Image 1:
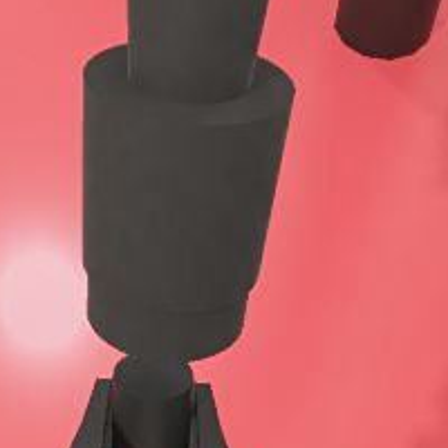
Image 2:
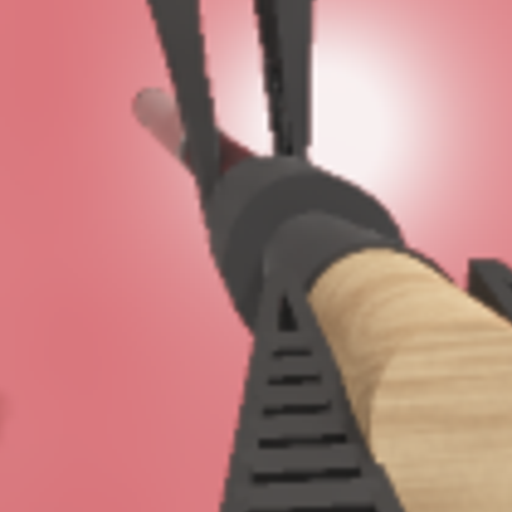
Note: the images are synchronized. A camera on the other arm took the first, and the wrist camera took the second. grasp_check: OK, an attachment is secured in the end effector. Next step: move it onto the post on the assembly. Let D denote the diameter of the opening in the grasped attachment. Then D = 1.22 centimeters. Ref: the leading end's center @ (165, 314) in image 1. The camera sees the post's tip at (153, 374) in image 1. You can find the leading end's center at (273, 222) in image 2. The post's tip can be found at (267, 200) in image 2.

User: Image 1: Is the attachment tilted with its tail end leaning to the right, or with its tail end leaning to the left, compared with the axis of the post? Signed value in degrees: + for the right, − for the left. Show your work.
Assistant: Leading end at (165, 314)
30 mm back along its center line: (185, 110)
If it were straight, that would be at (174, 107)
The difference has a component of 11.4 px to the right
At about 8.43 px/mm, that's 11.4 / 8.43 = 1.4 mm
Its tail end leans asin(1.4 / 30) = 3° that way, so its leading end points to the left
Answer: 3
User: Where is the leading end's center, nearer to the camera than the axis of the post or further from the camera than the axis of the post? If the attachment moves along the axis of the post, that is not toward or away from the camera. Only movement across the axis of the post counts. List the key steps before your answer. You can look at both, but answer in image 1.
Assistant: Image 1: leading end at (165, 314), post at (153, 374)
Image 2: leading end at (273, 222), post at (267, 200)
Let g be the gap along the axis, d the offset away from image 1's camera, and s the offset to the right in image 1
s ≈ 1.4 mm
In image 1 it looks 8.2 mm out along the axis: 0.78 g + 0.62 d = 8.2
In image 2 it looks 2.2 mm across the axis (down is positive): 0.69 d + 0.72 s = 2.2
Solving: g = 9.1 mm, d = 1.7 mm
Answer: Further
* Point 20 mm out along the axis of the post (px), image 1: (157, 253)
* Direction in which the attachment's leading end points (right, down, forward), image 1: [-0.07, 0.79, 0.61]
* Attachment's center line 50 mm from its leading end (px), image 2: (346, 298)
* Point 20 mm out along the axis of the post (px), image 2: (295, 223)
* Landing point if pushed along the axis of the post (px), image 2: (261, 212)
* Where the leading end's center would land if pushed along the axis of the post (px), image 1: (162, 366)
